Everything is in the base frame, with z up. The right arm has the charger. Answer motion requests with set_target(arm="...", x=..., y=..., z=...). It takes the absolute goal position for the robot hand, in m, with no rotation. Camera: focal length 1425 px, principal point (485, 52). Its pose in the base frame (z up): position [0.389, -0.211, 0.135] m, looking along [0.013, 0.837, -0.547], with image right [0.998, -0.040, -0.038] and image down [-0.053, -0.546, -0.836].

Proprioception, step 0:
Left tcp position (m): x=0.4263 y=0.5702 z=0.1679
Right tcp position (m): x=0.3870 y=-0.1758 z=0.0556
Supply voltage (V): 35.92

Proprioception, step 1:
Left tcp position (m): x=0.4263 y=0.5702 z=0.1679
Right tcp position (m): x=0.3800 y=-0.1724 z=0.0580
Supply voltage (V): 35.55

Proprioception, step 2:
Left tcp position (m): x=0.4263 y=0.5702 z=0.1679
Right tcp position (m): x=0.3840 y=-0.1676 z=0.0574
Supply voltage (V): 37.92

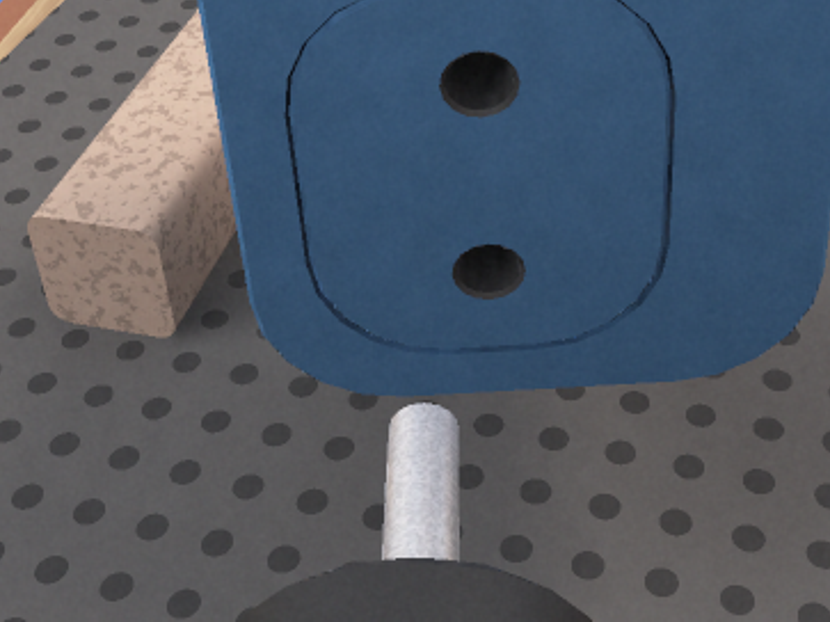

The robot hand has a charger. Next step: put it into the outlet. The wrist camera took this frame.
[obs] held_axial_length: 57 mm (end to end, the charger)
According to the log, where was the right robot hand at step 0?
x=0.3870 y=-0.1758 z=0.0556
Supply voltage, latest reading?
37.92 V
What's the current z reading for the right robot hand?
0.0574
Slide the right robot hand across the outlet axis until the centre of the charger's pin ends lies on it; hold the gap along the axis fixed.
set_target(arm="right", x=0.3896, y=-0.1676, z=0.0647)
